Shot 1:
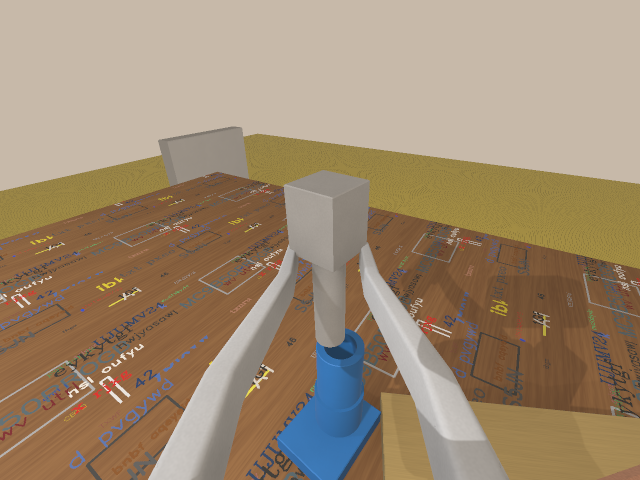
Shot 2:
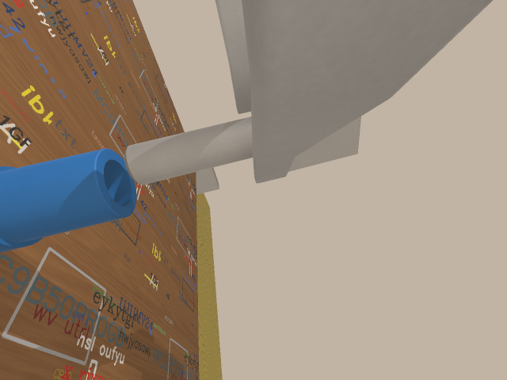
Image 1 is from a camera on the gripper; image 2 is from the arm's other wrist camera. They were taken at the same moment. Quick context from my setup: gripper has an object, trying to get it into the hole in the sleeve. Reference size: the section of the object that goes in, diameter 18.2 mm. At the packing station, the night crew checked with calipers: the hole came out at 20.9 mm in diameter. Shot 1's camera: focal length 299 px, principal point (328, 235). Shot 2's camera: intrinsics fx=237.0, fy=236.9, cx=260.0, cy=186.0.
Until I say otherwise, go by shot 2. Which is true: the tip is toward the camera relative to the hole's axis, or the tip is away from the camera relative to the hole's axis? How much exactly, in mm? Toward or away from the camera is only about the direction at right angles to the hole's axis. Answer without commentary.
3.0 mm away
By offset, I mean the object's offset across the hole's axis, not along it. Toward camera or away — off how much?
3.0 mm away from the camera.
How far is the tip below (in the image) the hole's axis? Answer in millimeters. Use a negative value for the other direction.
-5.6
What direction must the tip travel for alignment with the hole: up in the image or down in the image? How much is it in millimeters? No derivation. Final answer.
5.6 mm down
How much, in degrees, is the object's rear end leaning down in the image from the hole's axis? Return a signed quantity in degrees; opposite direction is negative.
-1
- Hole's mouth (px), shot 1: (340, 345)
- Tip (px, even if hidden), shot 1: (330, 337)
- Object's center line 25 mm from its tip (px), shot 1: (329, 306)
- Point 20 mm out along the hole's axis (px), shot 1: (341, 322)
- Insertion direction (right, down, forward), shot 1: [0.00, 0.88, 0.48]
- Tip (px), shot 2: (133, 166)
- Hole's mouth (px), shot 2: (118, 182)
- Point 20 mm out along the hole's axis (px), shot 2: (164, 172)
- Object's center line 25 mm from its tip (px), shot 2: (188, 152)
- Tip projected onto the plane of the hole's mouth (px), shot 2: (118, 169)
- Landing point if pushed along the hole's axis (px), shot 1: (330, 345)
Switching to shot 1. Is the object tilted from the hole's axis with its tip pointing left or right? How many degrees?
1° right
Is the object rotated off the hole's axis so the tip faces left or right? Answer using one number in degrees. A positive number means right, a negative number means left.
+1
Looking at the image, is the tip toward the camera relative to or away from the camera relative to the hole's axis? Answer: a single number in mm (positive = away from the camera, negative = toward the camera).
+0.1
